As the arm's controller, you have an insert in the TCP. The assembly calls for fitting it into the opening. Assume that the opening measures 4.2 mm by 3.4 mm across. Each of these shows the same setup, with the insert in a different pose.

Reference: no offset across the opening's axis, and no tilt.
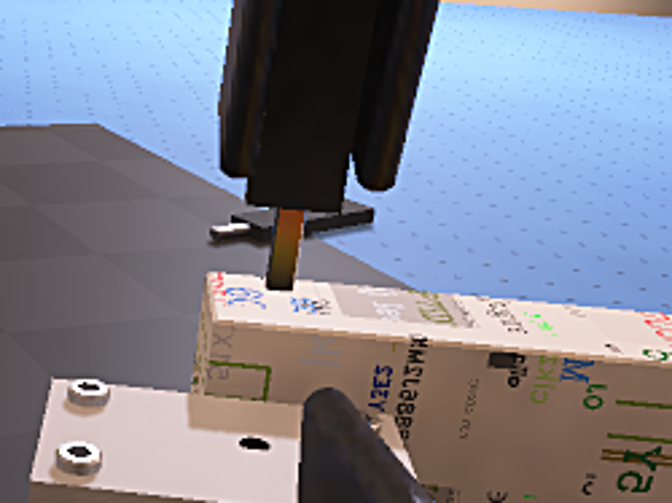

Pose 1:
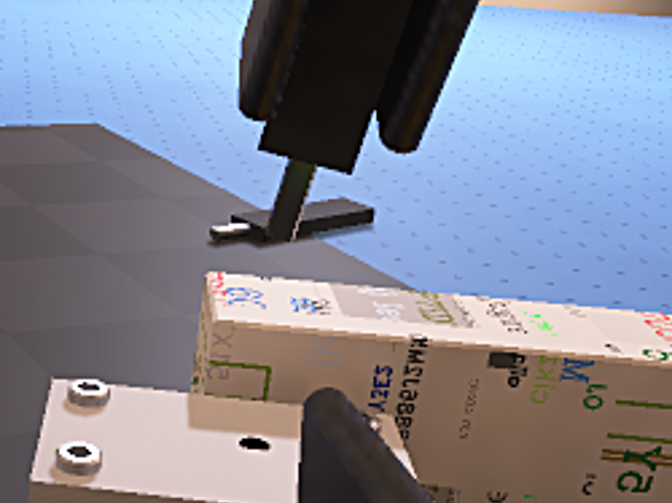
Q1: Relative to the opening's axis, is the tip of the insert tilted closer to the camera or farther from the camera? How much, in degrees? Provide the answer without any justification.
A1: farther, 8 degrees
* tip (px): [279, 235]

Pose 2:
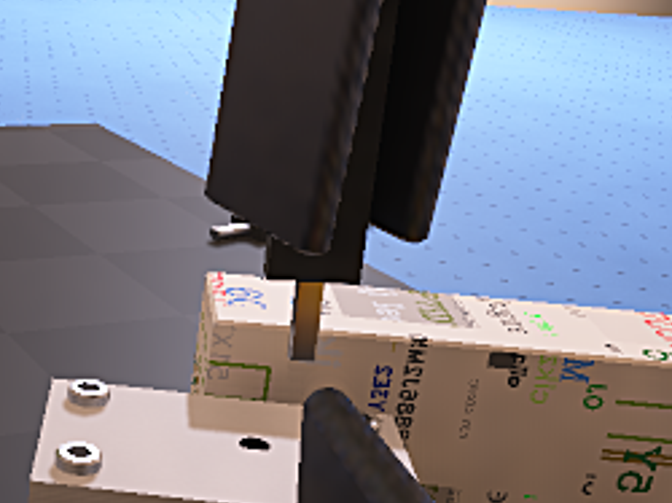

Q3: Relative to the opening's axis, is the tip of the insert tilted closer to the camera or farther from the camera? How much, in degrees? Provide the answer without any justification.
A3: closer, 1 degree
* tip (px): [301, 357]

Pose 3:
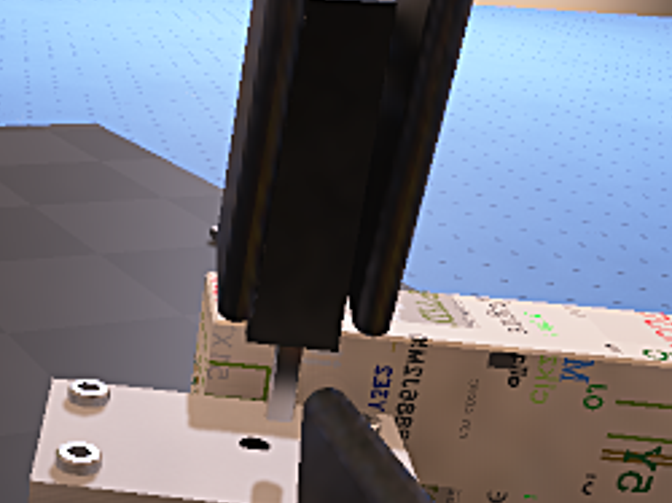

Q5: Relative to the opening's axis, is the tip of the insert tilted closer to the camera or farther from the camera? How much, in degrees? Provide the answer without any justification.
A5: 0 degrees

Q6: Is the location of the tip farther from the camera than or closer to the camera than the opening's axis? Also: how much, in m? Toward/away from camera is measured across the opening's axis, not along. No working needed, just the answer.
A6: closer, 0.0015 m
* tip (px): [278, 418]

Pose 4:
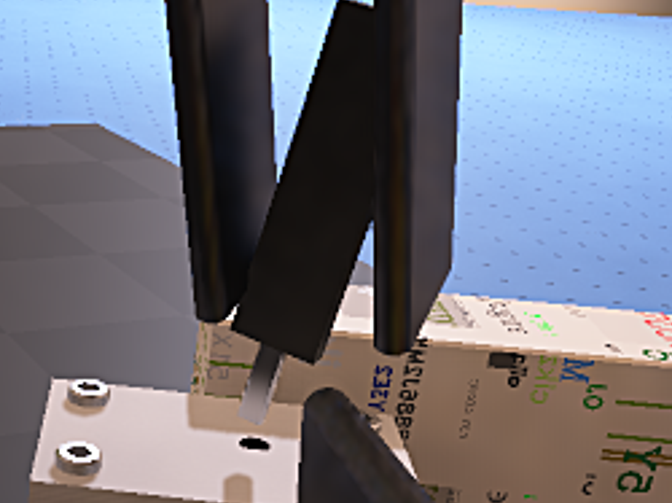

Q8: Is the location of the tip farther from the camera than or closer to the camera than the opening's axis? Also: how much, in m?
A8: closer, 0.0019 m
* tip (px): [250, 418]

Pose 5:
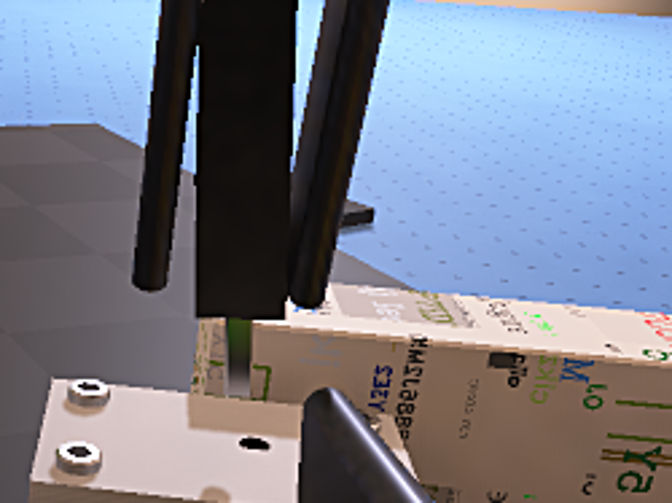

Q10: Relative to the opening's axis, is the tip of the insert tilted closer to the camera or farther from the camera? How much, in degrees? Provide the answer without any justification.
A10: closer, 3 degrees

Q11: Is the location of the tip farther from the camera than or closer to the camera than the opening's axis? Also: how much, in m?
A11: closer, 0.0011 m
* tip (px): [237, 394]

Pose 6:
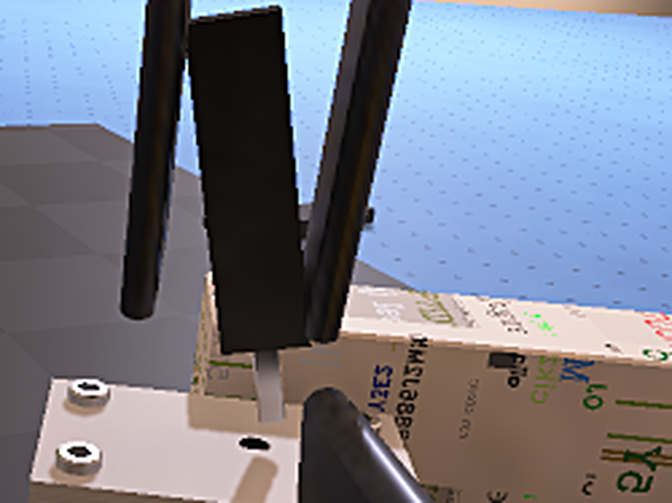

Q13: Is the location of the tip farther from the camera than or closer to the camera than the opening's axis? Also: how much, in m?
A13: farther, 0.0016 m
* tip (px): [272, 419]

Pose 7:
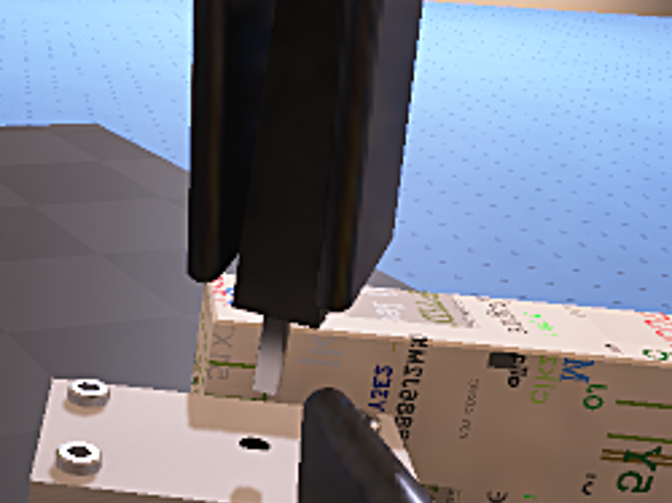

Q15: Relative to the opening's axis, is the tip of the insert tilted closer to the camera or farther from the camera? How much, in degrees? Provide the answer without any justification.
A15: farther, 1 degree

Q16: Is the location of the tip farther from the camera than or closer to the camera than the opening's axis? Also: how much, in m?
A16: farther, 0.0011 m
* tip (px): [265, 389]
